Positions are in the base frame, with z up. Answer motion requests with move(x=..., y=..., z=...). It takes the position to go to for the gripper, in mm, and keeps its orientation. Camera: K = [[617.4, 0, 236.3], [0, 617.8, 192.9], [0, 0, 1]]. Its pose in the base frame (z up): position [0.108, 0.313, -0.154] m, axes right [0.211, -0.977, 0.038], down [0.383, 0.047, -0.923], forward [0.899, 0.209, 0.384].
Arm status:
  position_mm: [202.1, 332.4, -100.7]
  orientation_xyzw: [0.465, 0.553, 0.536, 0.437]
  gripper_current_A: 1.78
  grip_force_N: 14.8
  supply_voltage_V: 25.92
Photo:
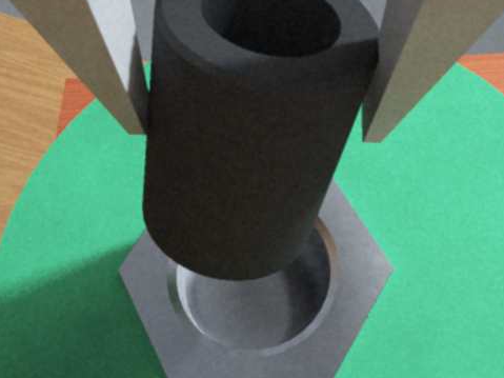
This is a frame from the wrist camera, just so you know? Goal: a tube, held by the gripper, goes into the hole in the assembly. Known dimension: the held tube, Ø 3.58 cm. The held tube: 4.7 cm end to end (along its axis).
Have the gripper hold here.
move(x=202.1, y=332.4, z=-100.7)
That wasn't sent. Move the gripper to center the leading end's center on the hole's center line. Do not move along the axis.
move(x=202.2, y=330.6, z=-106.8)
